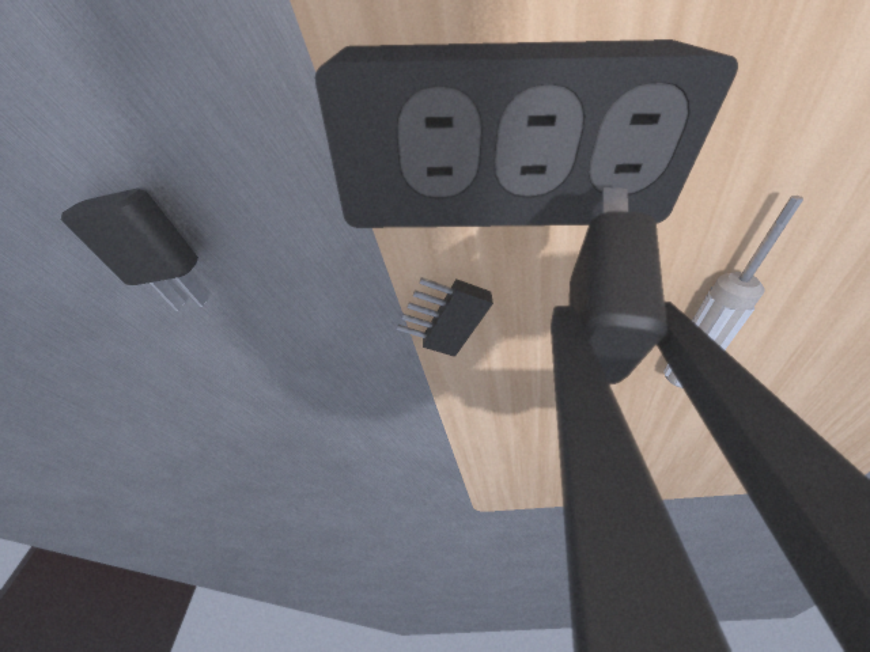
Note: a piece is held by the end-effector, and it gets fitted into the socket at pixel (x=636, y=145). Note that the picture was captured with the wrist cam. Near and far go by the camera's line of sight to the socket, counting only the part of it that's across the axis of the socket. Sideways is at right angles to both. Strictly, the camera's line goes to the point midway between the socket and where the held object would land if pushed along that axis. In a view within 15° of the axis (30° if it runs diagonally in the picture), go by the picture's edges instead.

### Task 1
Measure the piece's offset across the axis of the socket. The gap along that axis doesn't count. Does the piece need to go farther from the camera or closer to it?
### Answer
Closer to the camera, by 7.0 mm.
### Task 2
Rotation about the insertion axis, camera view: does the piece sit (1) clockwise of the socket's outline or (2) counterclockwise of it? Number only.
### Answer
2
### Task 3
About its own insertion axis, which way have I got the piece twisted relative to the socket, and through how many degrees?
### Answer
Counterclockwise, through 3.0 degrees.
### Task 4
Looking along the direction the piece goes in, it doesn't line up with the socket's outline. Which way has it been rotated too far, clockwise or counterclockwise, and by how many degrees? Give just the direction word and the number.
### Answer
counterclockwise 3.0
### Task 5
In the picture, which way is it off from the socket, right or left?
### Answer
left
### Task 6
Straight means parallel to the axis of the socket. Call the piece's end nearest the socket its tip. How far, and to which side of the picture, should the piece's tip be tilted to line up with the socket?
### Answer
20.0° to the left
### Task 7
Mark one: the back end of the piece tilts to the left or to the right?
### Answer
left
